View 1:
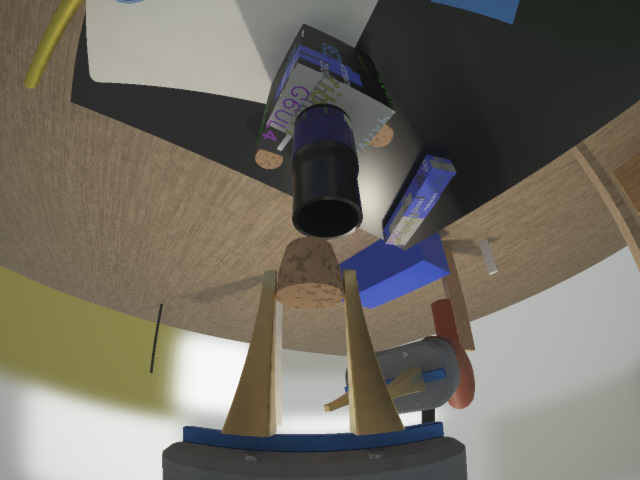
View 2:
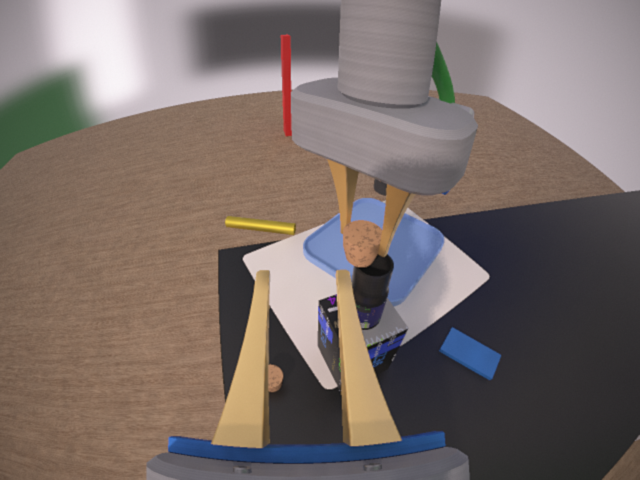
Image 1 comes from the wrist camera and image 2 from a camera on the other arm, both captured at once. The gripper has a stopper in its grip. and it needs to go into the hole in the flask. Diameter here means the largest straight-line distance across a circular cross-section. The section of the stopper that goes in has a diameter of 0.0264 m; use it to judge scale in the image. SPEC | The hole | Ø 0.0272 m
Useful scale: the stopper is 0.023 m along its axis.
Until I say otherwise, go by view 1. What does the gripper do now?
Move the stopper 8 mm right and 9 mm towards the camera. Then slide it straight in.
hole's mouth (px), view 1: [327, 220]
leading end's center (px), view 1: [309, 249]
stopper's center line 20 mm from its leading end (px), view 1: [310, 291]
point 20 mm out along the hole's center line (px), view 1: [329, 260]
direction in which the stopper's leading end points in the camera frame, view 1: [-0.05, -0.84, 0.54]
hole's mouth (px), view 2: [374, 263]
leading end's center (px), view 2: [359, 256]
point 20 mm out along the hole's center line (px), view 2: [378, 243]
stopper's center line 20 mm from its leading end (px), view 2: [363, 236]
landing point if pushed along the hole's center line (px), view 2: [358, 264]
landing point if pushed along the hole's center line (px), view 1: [309, 232]
